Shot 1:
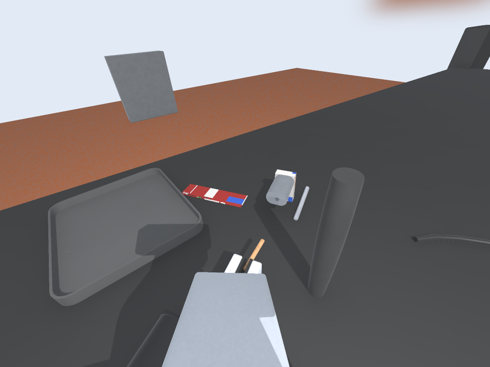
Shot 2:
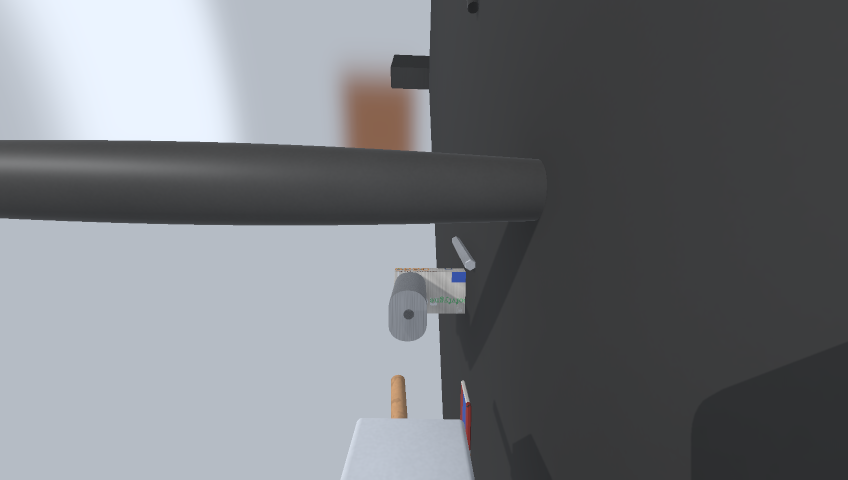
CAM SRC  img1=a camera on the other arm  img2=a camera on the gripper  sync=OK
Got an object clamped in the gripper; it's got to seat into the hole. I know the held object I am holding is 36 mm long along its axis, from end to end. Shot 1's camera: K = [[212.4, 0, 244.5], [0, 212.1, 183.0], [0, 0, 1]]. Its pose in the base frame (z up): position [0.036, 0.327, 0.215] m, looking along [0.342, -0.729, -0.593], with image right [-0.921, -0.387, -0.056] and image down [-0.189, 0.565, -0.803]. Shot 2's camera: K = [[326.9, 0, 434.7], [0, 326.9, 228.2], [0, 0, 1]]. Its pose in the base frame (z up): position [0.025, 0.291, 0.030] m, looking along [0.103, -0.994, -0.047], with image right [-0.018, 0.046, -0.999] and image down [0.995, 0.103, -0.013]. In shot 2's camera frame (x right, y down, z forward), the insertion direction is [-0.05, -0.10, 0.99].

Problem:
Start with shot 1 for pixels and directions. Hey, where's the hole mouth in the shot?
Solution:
[277, 199]
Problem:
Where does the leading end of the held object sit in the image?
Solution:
[262, 240]
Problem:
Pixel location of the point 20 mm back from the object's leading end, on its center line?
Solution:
[253, 255]
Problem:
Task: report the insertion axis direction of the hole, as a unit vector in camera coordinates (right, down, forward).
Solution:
[0.39, -0.56, 0.73]
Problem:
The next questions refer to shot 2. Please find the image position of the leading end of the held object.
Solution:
[397, 380]
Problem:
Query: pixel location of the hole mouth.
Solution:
[408, 314]
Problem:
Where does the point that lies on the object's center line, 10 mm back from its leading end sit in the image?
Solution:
[398, 405]
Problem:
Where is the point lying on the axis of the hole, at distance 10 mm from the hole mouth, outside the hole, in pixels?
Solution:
[408, 321]
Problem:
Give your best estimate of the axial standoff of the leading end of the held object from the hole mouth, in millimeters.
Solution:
68.5
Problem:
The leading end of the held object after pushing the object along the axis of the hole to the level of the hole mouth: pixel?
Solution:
[406, 306]
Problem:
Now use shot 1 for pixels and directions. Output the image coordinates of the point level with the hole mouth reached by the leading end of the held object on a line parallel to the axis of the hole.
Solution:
[280, 199]
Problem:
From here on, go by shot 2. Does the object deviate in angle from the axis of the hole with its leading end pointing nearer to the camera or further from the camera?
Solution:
nearer
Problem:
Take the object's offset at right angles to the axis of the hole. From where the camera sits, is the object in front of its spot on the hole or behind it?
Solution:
in front
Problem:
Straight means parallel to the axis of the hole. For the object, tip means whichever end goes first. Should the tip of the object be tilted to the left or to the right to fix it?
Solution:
The tip should be tilted to the right.
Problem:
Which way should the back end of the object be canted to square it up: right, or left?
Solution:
It should be canted left.
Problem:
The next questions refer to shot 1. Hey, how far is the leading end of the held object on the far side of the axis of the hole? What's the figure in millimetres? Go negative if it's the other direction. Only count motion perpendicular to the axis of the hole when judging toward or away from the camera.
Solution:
-2.2
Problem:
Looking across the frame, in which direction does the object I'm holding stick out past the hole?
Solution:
To the right.
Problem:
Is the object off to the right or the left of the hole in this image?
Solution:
The right
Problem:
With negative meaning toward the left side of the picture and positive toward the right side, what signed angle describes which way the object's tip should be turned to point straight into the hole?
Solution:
-7°
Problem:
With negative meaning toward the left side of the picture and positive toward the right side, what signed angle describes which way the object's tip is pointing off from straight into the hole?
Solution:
+7°
